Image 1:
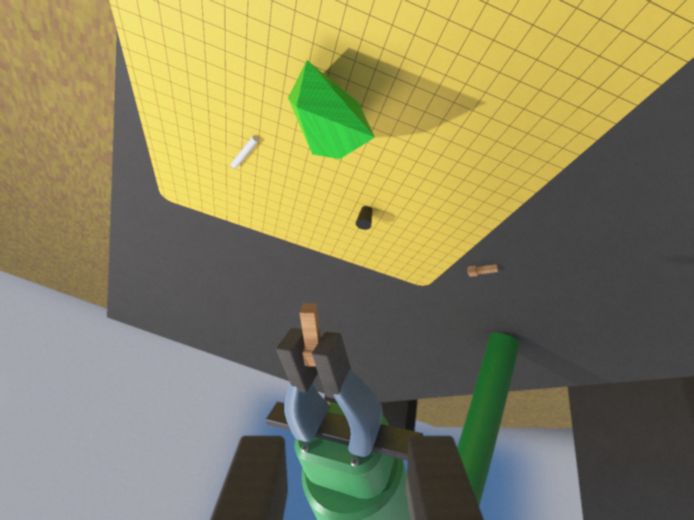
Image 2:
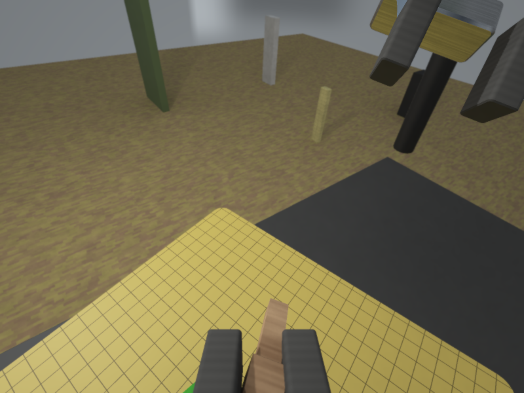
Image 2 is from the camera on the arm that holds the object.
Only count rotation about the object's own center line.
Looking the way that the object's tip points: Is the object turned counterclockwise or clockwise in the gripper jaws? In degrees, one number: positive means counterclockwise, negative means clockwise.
-15.8

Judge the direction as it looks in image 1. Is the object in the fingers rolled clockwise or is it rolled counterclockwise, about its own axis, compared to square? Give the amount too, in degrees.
counterclockwise, 15.8 deg

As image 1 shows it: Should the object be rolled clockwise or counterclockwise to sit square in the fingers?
clockwise
